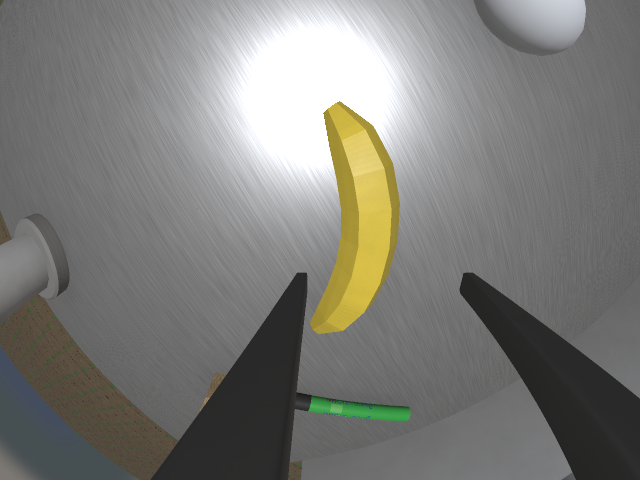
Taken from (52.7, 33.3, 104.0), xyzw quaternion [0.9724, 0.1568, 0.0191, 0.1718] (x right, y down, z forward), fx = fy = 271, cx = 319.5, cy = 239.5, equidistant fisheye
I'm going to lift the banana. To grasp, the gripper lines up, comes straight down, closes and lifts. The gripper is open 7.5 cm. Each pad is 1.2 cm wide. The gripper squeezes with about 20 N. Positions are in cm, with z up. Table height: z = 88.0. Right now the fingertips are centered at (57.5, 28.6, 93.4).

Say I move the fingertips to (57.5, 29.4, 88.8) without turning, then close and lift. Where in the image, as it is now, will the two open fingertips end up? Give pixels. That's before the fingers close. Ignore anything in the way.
(317, 233) and (436, 236)

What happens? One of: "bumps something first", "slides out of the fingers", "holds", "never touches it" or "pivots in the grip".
holds

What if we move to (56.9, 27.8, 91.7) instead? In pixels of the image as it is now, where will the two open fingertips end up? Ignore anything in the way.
(294, 277) and (433, 278)

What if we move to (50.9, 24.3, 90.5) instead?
(191, 285) and (309, 291)
